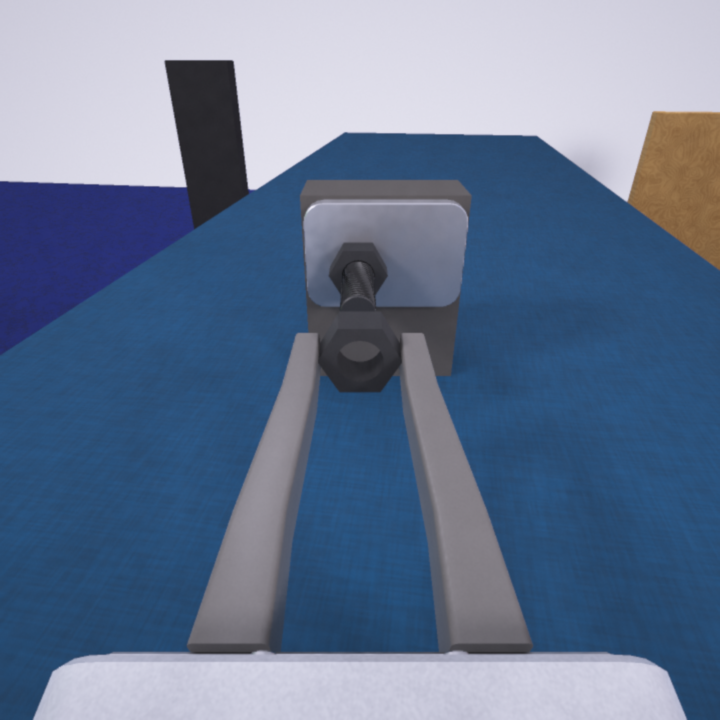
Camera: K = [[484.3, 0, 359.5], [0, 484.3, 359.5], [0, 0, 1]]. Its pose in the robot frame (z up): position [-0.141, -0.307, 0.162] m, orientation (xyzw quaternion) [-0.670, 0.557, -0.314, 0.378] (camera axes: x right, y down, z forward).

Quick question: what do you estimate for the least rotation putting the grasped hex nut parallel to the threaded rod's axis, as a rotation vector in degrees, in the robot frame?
[0, 0, 0]

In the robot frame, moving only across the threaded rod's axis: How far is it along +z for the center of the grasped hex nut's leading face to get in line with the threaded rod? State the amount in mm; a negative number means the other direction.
-2

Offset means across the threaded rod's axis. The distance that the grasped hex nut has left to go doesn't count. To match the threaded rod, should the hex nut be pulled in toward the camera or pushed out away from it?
Pushed out

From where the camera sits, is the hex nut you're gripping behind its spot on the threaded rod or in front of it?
In front

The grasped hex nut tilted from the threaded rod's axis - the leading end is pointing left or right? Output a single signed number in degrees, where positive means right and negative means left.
0
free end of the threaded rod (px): [357, 313]
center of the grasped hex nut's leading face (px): [360, 342]
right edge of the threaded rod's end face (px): [375, 313]
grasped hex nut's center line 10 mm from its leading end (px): [360, 356]
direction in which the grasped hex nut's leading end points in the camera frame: [0.00, -0.52, 0.86]
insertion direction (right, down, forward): [0.00, -0.52, 0.86]
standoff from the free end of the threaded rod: 29 mm
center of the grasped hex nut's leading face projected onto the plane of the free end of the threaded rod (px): [360, 308]
